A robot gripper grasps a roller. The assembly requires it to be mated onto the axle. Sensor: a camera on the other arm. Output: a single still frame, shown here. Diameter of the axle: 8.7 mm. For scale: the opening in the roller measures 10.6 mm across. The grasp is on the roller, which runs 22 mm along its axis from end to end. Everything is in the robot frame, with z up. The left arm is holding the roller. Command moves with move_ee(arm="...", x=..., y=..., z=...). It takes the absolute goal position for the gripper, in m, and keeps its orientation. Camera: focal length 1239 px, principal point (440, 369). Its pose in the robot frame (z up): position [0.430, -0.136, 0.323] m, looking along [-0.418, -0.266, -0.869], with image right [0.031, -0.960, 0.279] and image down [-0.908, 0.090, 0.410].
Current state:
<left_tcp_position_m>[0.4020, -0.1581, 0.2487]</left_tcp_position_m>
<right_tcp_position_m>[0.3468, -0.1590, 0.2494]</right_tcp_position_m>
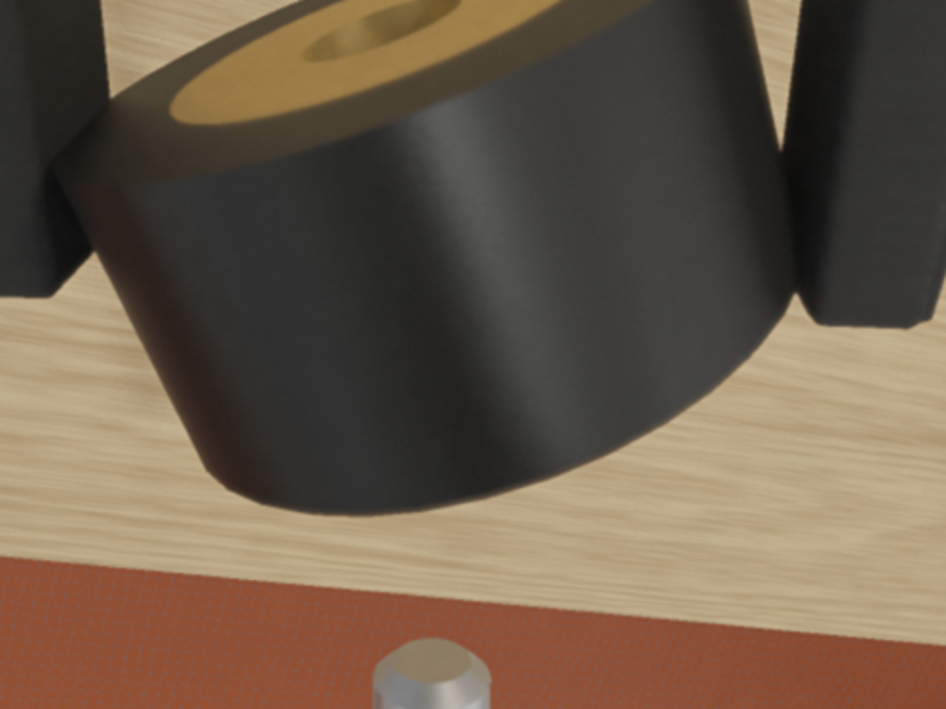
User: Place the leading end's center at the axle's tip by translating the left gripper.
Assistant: move_ee(arm="left", x=0.3775, y=-0.1536, z=0.2529)
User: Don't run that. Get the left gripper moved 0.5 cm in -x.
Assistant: move_ee(arm="left", x=0.3970, y=-0.1581, z=0.2487)
